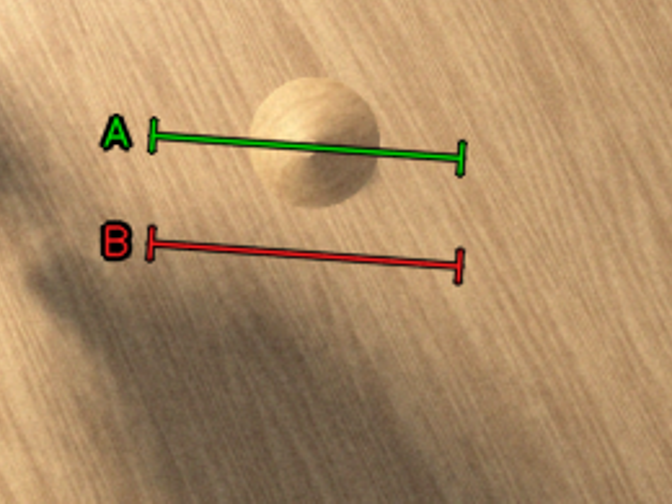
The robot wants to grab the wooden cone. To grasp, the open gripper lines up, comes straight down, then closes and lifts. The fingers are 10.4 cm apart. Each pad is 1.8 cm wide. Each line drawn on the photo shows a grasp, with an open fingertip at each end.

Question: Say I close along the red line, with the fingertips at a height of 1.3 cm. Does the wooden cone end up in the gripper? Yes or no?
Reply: No
